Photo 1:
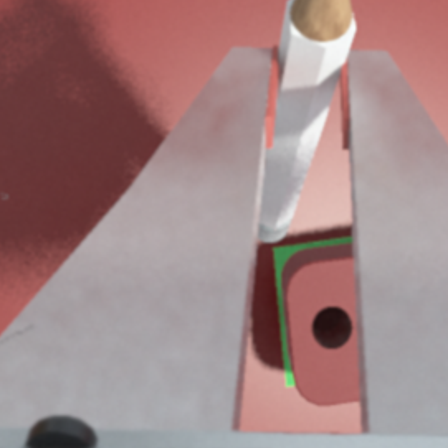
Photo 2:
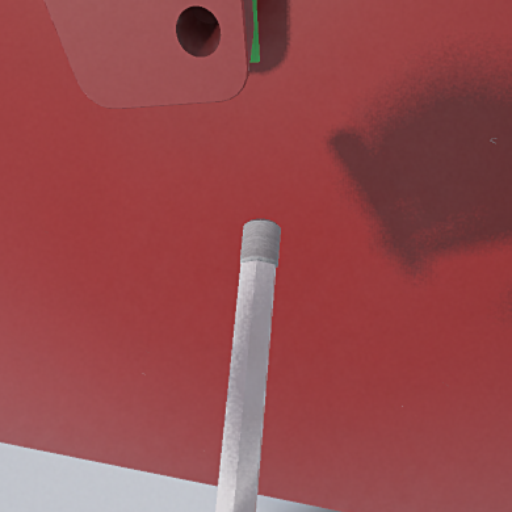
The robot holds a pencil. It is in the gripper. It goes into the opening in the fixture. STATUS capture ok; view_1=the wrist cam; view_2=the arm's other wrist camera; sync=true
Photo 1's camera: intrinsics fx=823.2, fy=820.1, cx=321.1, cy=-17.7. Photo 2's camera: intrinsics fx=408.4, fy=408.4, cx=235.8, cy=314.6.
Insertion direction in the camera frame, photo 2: [0.08, -0.82, 0.57]
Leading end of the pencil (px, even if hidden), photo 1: [269, 222]
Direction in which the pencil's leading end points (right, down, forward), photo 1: [-0.12, 0.52, 0.84]
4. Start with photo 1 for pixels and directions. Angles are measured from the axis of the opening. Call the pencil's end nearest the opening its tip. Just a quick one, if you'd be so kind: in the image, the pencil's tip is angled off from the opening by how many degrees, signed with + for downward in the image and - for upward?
+22°
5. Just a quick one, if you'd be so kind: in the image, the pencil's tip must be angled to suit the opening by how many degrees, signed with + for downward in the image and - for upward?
-22°
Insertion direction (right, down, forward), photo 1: [-0.10, 0.17, 0.98]
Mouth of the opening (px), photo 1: [332, 327]
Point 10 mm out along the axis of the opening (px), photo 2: [193, 49]
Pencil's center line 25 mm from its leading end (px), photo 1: [276, 192]
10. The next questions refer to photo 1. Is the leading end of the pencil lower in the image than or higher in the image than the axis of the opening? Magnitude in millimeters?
Higher, 34.8 mm
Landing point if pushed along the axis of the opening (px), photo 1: [264, 208]
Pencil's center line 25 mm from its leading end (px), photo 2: [254, 309]
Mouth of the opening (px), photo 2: [198, 32]
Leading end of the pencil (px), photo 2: [262, 225]
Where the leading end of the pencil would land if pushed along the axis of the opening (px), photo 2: [266, 150]
